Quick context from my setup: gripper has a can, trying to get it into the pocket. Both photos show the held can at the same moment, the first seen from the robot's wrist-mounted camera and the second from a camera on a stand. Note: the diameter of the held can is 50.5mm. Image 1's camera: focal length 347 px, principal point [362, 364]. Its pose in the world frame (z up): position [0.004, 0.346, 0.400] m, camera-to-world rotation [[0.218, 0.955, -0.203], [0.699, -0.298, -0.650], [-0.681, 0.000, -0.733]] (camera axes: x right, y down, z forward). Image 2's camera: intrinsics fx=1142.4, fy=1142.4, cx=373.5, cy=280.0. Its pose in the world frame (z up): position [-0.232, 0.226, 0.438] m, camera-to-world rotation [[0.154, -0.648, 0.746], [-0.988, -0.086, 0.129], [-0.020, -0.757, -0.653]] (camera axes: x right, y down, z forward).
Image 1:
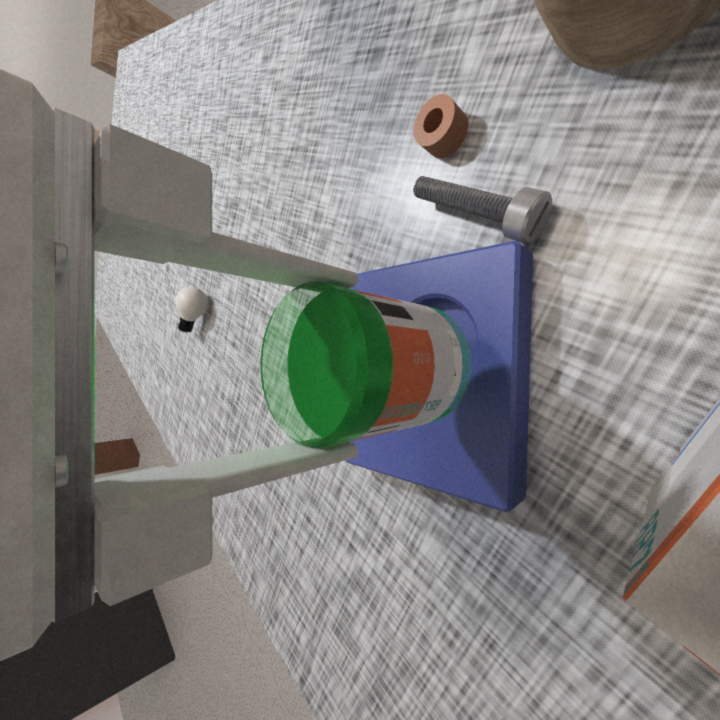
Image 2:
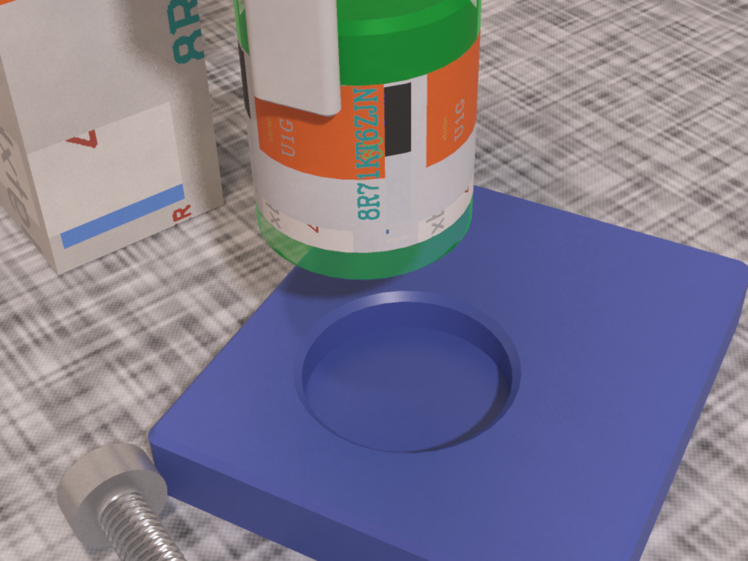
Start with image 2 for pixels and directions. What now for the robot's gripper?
Shift the can 9 mm right and 16 mm toward the camera. Then guide it straight in.
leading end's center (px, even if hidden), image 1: [418, 364]
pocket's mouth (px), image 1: [429, 345]
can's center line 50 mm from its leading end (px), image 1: [333, 364]
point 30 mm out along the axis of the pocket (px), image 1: [395, 342]
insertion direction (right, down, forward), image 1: [0.68, 0.00, 0.73]
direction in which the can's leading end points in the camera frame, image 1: [0.68, 0.00, 0.73]
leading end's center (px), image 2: [364, 215]
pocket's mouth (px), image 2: [406, 366]
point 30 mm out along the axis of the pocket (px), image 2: [406, 272]
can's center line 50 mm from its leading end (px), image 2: [358, 24]
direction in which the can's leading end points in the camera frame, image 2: [0.02, 0.76, 0.65]
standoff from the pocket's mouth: 34 mm
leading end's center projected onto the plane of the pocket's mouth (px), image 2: [368, 321]
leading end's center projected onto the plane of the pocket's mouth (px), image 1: [456, 364]
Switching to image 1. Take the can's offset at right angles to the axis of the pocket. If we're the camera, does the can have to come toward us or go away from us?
away from us
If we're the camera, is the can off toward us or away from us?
toward us
